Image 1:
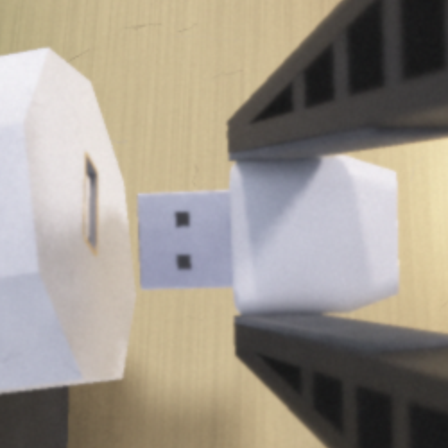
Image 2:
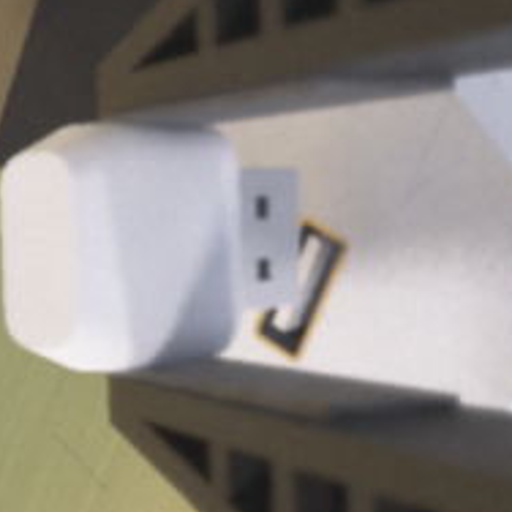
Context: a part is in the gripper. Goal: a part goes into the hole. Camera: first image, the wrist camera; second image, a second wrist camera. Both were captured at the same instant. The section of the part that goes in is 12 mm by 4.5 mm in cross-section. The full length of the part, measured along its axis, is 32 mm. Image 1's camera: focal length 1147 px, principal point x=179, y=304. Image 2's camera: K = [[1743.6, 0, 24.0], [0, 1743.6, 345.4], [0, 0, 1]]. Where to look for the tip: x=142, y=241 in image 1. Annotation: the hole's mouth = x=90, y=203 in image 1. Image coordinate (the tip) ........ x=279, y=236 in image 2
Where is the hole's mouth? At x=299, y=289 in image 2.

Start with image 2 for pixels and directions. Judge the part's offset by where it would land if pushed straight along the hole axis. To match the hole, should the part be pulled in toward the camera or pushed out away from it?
Pushed out
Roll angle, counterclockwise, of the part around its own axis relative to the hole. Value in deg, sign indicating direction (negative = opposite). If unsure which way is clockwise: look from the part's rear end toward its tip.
30.6
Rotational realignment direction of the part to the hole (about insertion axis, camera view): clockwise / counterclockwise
clockwise
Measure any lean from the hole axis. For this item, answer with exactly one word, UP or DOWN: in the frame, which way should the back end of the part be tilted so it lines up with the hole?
DOWN
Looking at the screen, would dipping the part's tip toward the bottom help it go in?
No
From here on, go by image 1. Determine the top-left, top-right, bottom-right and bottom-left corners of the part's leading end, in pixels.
x=136, y=193, x=144, y=194, x=147, y=288, x=140, y=290
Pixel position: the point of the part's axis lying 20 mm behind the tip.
x=301, y=236
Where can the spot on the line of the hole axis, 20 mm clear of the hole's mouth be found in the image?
x=242, y=180
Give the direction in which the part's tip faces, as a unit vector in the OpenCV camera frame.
[-0.98, 0.02, 0.19]
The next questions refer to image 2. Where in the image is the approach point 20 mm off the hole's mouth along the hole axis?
x=171, y=329
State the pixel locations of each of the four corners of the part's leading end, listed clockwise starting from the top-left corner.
x=256, y=169, x=298, y=167, x=302, y=305, x=259, y=304
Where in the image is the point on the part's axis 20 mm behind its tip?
x=136, y=245
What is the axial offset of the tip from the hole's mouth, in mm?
6.7
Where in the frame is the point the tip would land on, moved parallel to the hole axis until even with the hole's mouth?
x=319, y=226
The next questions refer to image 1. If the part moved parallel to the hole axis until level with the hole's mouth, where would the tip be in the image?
x=91, y=249
